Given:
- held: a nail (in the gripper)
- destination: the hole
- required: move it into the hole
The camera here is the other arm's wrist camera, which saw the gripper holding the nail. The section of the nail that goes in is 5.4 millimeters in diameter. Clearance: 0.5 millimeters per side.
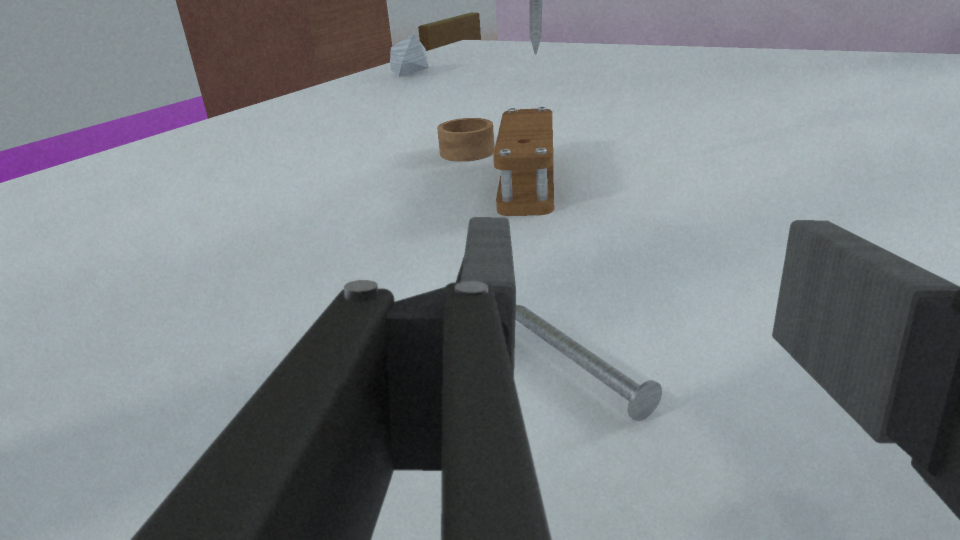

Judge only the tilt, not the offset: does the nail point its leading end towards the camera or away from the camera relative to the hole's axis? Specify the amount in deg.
3° away
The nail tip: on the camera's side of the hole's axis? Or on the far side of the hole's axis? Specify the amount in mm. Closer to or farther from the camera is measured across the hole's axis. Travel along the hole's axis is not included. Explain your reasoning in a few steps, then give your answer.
Leading end at (535, 54), hole at (523, 141)
Gap along the axis ≈ 40.1 mm
Pushed straight in, it lands at (538, 143)
Its miss has a component of 2.7 px towards the camera
Scale that way ≈ 0.64 px/mm
Offset = 2.7 / 0.64 = 4.2 mm
Answer: 4.2 mm to the camera's side
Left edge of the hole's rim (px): (517, 141)
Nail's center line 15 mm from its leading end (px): (535, 18)
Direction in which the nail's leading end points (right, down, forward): [0.03, 0.85, 0.52]
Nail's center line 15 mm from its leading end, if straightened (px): (534, 18)
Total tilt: 4°
